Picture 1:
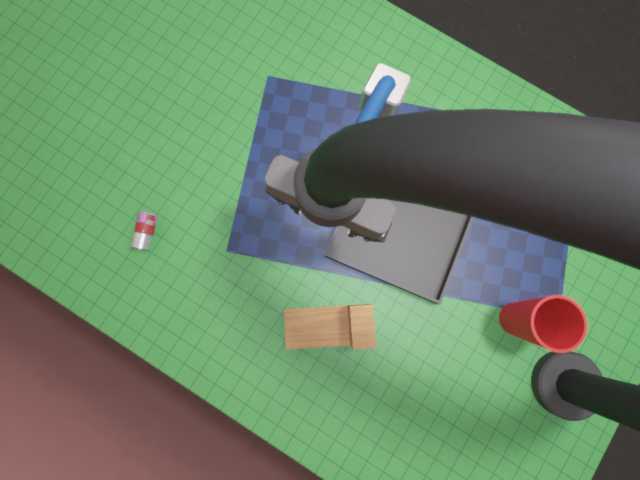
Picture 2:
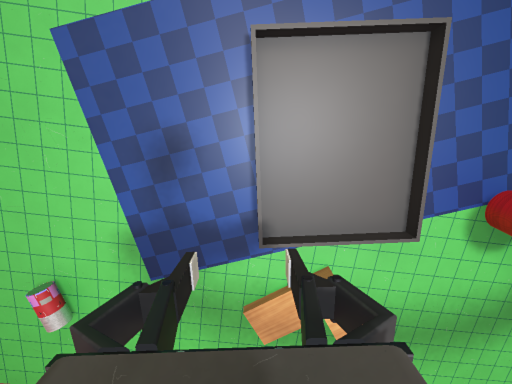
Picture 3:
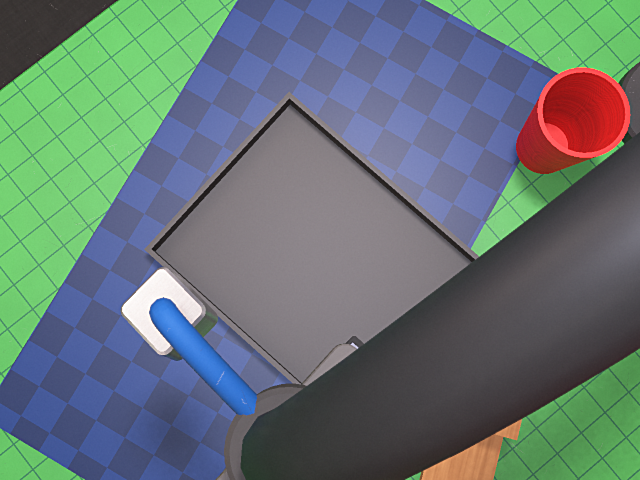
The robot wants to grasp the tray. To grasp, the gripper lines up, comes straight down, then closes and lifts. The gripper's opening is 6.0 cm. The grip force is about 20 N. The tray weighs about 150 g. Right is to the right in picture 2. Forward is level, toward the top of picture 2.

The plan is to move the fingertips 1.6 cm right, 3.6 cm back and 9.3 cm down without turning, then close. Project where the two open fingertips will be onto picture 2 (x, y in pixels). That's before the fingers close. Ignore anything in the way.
[233, 247] and [287, 245]

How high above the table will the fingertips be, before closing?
1.1 cm

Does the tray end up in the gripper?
No

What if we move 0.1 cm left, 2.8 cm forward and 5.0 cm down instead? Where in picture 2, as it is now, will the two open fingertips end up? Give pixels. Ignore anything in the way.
[208, 204] and [277, 202]

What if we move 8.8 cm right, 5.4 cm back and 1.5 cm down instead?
[315, 313] and [389, 311]

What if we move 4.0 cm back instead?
[201, 314] and [283, 311]

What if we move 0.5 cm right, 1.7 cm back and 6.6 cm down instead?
[219, 243] and [280, 241]
